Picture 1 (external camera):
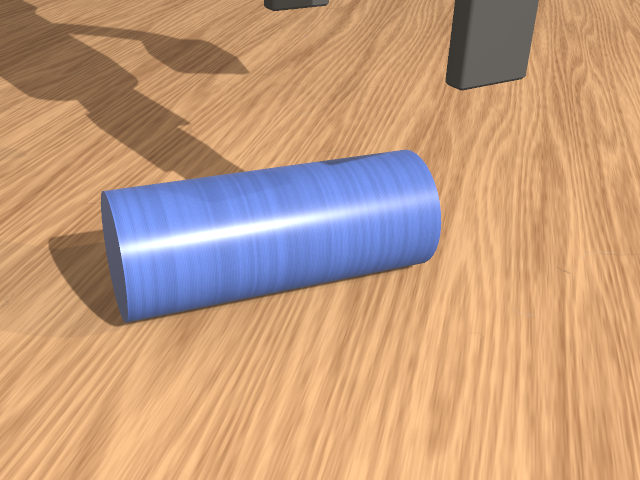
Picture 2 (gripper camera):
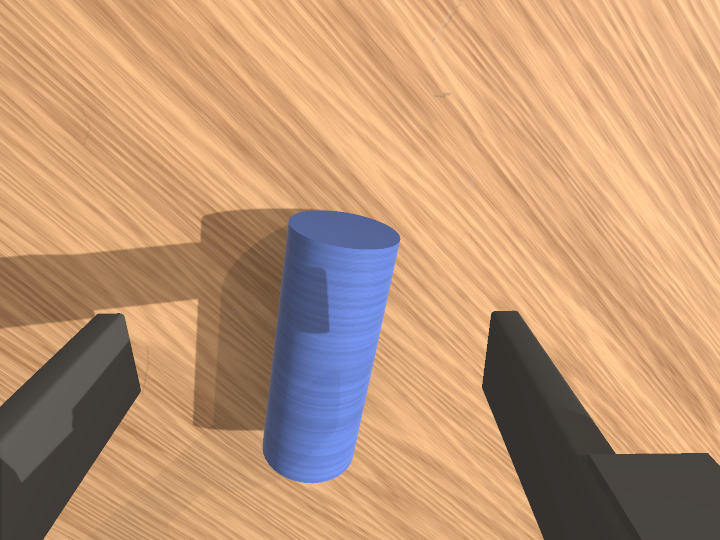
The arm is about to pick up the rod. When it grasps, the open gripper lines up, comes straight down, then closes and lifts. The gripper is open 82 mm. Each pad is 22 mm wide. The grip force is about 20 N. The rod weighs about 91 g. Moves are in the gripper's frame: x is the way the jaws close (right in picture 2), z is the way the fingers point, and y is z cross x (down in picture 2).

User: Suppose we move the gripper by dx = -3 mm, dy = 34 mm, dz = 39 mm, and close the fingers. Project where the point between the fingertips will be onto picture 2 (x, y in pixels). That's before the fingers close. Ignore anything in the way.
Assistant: (314, 374)

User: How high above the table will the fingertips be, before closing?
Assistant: 33 mm

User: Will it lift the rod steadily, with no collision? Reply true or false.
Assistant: false
